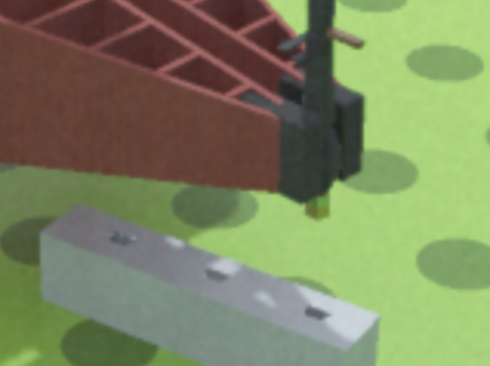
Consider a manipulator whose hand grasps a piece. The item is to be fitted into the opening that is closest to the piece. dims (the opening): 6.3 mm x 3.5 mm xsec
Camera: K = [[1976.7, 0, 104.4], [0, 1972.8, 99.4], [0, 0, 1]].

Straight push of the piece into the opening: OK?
No. Swing the piece's tail end 2.5 degrees further from the camera, pivoting on its tip. Roll it 11.5 degrees anticlockwise, as seen from its tail end. Shift the piece 1.5 mm to the right and 2.7 mm nearer to the camera. Then guide it straight in.
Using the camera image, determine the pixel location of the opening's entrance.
[316, 313]
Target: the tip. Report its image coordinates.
[315, 215]
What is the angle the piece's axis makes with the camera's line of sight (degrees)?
54.6
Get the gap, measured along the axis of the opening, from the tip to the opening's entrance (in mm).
24.0
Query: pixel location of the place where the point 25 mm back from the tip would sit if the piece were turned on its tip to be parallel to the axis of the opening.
[320, 115]
